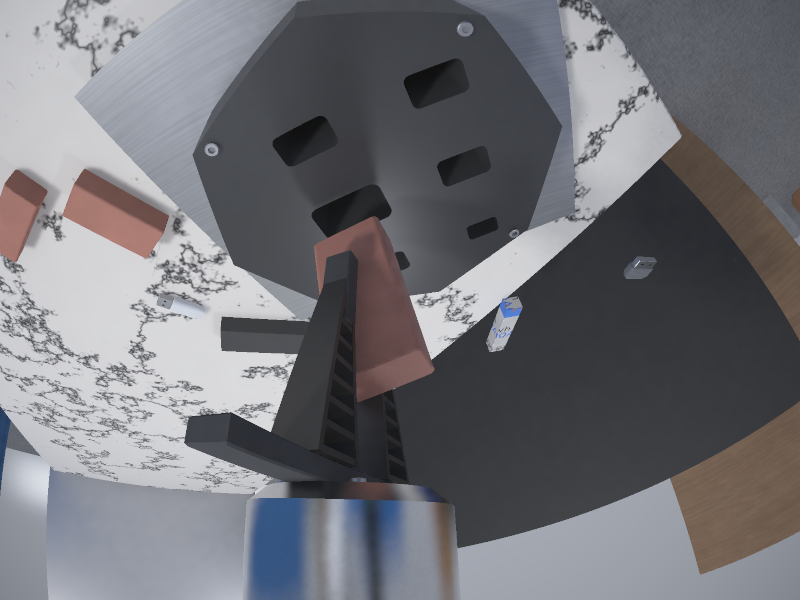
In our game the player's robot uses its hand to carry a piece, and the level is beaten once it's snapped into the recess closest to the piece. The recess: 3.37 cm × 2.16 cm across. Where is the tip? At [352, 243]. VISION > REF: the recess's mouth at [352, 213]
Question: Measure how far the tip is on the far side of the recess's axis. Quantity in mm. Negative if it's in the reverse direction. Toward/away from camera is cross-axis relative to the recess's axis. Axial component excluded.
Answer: 1
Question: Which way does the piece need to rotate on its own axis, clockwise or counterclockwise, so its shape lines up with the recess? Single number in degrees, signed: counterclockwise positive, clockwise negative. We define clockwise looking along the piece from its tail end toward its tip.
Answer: 0
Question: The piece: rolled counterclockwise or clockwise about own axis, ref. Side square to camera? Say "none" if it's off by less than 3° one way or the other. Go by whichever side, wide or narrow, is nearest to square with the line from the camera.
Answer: counterclockwise
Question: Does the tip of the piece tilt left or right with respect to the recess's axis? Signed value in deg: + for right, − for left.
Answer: -2
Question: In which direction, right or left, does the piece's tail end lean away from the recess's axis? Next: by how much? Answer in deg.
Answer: right, 2°
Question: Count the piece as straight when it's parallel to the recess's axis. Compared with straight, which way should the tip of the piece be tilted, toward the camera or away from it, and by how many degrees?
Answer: Toward the camera, 4°
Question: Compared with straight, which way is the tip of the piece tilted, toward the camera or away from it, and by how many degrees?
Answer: Away from the camera, 4°
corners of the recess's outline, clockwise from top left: [308, 212], [376, 181], [394, 214], [330, 242]
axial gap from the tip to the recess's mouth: 19 mm
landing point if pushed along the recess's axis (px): [347, 215]
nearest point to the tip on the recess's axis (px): [357, 241]
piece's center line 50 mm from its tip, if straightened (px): [370, 345]
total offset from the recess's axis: 2 mm
